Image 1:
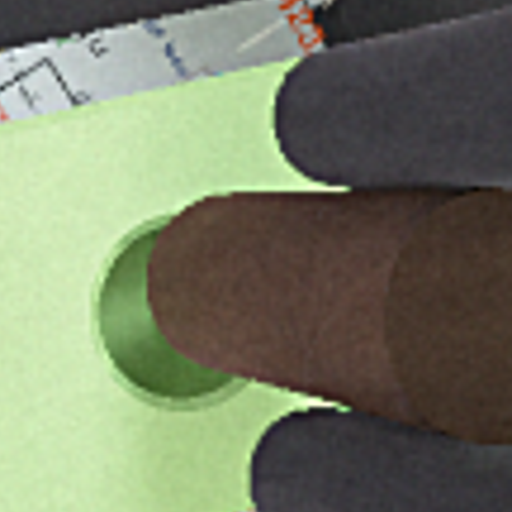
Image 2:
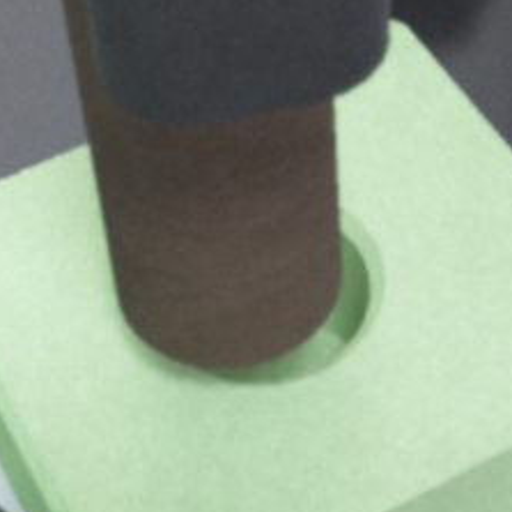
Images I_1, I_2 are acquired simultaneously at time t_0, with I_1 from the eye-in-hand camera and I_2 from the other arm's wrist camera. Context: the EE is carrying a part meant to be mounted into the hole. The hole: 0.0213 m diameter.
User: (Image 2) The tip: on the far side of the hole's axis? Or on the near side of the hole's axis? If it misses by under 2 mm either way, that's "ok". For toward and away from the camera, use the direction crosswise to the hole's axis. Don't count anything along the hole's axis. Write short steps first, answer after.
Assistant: Image 2: tip at (228, 274), hole at (259, 281)
Image 1: tip at (231, 281), hole at (185, 312)
Let g be the gap along the axis, d the offset away from image 2's camera, and s the offset to the right in image 2
s ≈ -2.8 mm
In image 2 it looks 0.9 mm out along the axis: 0.61 g + 0.79 d + 0.01 s = 0.9
In image 1 it looks -4.5 mm across the axis (down is positive): 1.0 d + 0.03 s = -4.5
Solving: g = 7.2 mm, d = -4.4 mm
Answer: Near side

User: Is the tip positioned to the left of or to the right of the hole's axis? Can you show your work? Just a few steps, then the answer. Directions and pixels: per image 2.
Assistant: Tip at (228, 274), hole at (259, 281)
Gap along the axis ≈ 7.3 mm
Pushed straight in, it lands at (234, 322)
Its miss has a component of 29.6 px left
Scale that way ≈ 10.51 px/mm
Offset = 29.6 / 10.51 = 2.8 mm
Answer: Left
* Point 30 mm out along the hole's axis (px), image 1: (262, 327)
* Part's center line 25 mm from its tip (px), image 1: (301, 291)
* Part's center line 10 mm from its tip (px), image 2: (220, 203)
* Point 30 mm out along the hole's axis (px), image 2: (238, 63)
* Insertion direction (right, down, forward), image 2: [0.04, 0.70, 0.71]
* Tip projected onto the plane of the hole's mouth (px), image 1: (213, 279)

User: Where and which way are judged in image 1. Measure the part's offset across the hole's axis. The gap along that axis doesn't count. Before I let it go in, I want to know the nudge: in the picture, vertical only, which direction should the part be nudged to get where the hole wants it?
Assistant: Down

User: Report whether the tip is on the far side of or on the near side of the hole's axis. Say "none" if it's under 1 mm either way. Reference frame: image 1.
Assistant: Far side

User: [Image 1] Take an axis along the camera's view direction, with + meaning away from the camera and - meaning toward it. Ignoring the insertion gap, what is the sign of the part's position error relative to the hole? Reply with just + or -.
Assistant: +
